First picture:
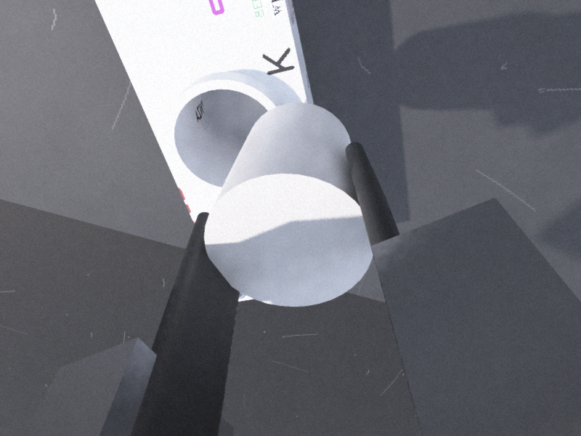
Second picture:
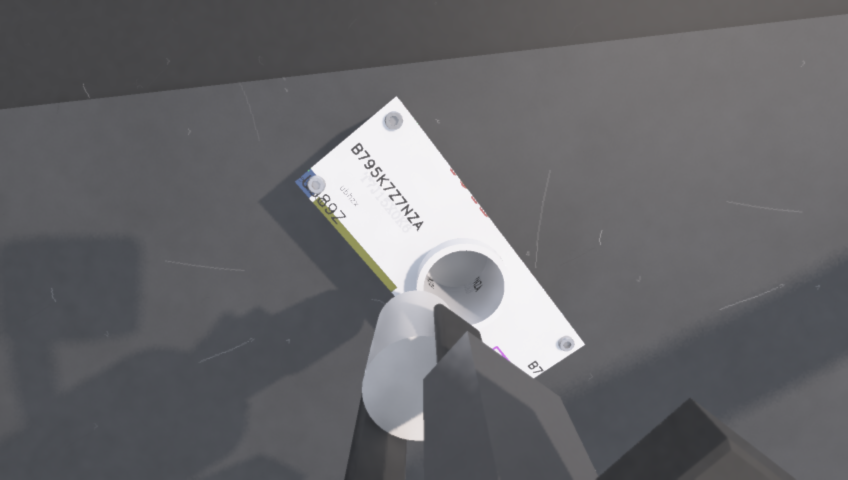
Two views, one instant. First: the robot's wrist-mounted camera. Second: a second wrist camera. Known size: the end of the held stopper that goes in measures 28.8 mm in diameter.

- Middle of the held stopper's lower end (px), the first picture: (298, 153)
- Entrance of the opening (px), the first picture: (227, 142)
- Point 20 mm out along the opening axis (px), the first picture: (214, 176)
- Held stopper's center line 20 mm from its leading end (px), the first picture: (294, 195)
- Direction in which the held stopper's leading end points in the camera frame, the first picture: [0.07, -0.58, 0.81]
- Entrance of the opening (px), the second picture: (464, 289)
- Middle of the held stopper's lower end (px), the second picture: (416, 327)
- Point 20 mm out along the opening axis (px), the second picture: (471, 313)
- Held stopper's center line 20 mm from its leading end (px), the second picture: (418, 356)
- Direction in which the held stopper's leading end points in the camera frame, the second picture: [-0.04, -0.25, 0.97]
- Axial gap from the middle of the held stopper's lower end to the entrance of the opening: 10.2 mm
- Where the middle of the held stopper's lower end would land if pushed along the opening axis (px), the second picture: (415, 313)
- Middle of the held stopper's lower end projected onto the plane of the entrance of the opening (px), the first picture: (298, 137)
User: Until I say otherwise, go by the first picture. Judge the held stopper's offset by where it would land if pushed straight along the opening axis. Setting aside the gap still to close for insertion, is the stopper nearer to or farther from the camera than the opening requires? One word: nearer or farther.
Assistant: nearer
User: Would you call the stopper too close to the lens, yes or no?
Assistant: Yes
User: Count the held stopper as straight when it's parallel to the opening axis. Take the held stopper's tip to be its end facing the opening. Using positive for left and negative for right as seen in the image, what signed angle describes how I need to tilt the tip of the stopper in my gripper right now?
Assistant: 2°
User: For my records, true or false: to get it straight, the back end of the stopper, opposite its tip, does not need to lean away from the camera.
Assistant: True
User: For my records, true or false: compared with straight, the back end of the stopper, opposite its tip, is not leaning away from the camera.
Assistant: False
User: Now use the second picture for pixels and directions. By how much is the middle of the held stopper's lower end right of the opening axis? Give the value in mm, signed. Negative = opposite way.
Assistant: -18.6
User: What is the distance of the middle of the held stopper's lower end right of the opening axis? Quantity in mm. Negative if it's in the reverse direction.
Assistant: -18.6
